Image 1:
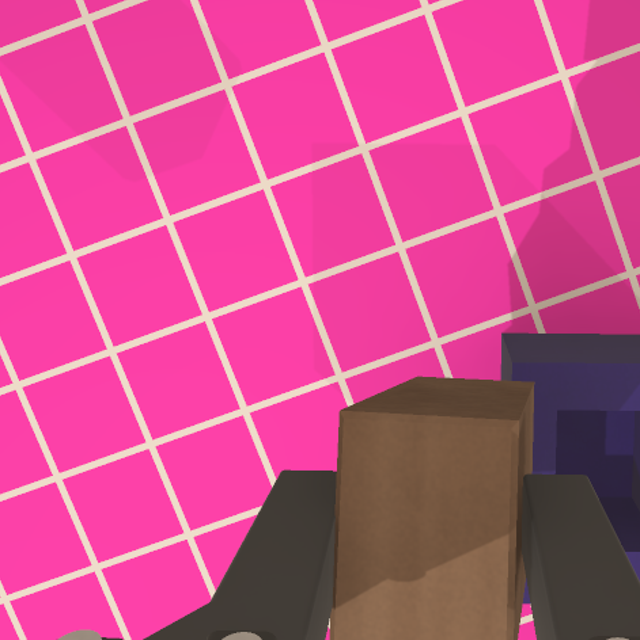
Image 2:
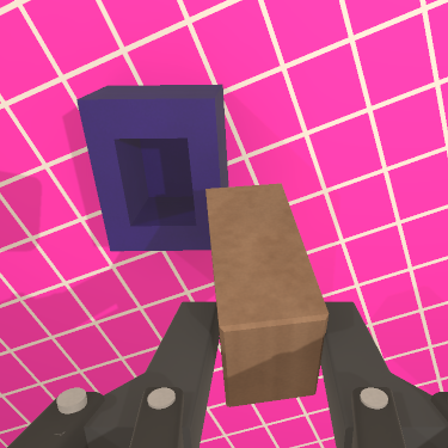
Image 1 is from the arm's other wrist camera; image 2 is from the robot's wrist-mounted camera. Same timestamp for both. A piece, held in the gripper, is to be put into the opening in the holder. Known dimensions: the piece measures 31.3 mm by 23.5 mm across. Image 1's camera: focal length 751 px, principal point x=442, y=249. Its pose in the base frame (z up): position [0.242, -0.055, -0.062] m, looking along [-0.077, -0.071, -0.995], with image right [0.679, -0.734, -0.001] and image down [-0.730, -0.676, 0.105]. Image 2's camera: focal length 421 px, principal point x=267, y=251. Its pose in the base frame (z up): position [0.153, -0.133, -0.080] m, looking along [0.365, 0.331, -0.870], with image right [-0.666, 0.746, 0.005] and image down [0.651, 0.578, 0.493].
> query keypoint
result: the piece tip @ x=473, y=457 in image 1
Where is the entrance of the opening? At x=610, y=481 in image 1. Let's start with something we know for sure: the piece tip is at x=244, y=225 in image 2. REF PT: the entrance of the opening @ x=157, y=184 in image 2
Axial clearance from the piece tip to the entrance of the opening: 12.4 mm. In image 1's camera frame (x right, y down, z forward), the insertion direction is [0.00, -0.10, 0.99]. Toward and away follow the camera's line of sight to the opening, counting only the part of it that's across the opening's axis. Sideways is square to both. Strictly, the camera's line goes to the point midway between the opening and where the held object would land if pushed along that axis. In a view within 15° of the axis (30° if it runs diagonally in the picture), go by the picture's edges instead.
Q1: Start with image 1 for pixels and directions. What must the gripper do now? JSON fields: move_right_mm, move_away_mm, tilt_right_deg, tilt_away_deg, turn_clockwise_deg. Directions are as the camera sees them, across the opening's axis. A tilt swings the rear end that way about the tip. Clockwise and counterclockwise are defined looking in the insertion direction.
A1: {"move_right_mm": 25.4, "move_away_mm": 19.5, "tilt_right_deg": 5, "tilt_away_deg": 13, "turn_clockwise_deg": -1}
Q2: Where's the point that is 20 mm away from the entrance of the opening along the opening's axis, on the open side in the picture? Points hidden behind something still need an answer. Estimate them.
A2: x=634, y=525
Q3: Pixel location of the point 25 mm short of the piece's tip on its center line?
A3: x=455, y=486
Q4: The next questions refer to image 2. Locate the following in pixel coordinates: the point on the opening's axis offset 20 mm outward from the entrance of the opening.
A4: x=142, y=207
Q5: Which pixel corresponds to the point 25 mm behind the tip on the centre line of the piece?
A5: x=255, y=276
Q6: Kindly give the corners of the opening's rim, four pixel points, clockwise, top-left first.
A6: x=113, y=138, x=187, y=138, x=196, y=225, x=130, y=226
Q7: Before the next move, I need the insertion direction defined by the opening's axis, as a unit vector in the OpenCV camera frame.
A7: [0.00, -0.49, 0.87]
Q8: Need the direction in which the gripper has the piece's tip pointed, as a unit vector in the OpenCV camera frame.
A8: [-0.16, -0.64, 0.75]
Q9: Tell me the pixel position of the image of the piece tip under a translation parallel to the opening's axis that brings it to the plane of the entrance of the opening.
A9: x=246, y=210
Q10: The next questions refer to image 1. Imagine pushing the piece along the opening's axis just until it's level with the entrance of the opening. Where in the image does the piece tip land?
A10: x=471, y=436
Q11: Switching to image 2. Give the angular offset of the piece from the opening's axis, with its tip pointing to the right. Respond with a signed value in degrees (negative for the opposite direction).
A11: -12
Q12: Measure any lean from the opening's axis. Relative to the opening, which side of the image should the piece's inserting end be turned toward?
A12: Right
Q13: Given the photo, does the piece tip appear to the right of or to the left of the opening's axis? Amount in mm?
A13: 32 mm right
